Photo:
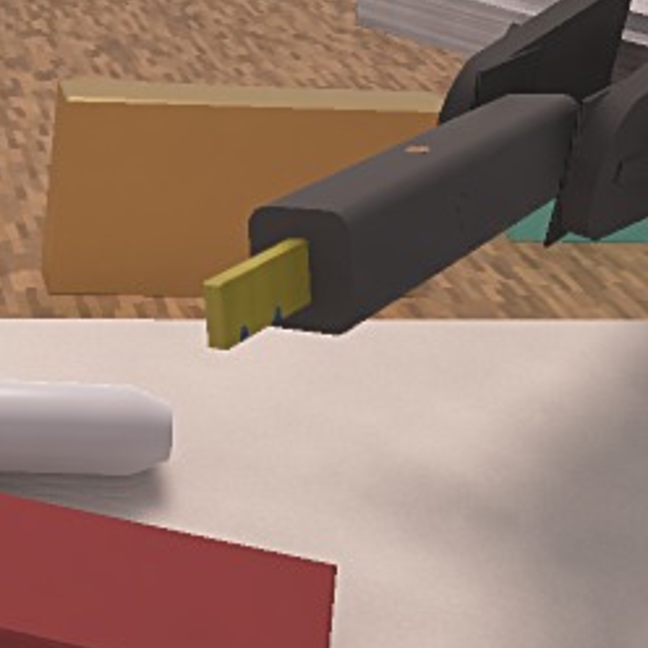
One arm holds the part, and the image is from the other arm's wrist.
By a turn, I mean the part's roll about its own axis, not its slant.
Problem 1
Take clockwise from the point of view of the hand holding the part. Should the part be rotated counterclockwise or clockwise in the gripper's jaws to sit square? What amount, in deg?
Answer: 15 degrees counterclockwise
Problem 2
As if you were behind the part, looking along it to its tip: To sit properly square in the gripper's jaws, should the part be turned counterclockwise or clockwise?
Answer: Counterclockwise
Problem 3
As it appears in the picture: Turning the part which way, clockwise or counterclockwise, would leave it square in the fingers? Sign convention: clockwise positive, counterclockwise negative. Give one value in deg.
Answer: 15
